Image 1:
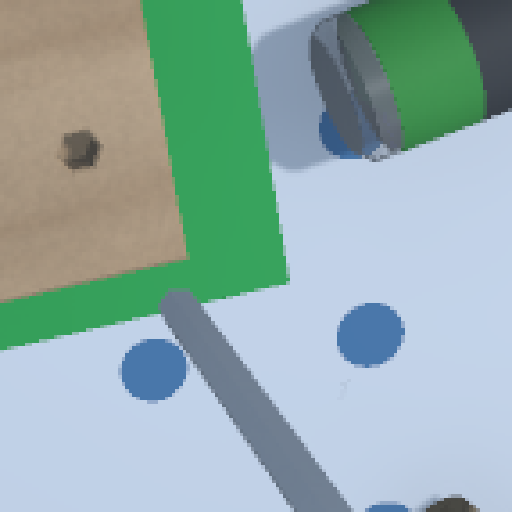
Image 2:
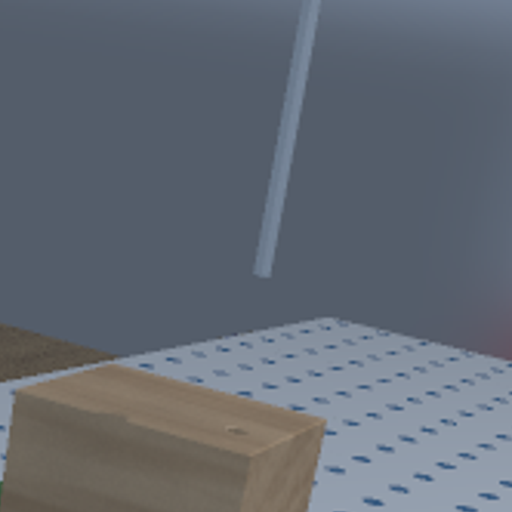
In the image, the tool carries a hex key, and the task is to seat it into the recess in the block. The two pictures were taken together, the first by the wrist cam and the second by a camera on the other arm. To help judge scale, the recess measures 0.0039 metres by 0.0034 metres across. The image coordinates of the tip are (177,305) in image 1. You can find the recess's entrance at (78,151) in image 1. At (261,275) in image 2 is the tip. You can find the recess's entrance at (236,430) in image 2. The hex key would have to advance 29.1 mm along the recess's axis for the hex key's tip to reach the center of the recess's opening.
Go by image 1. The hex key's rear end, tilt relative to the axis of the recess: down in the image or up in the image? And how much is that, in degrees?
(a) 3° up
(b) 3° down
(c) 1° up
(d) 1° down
b
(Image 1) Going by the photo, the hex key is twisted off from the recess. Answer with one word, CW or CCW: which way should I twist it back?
CCW
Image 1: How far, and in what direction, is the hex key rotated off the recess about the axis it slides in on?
14 degrees clockwise
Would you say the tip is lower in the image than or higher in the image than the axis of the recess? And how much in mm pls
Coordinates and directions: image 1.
5 mm lower
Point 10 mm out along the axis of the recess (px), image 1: (100,179)
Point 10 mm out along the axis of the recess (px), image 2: (247,377)
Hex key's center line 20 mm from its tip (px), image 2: (283,157)
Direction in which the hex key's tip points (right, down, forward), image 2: [-0.12, 0.91, 0.39]
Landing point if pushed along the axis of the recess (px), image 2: (230,437)
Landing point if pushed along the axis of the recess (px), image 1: (102,206)
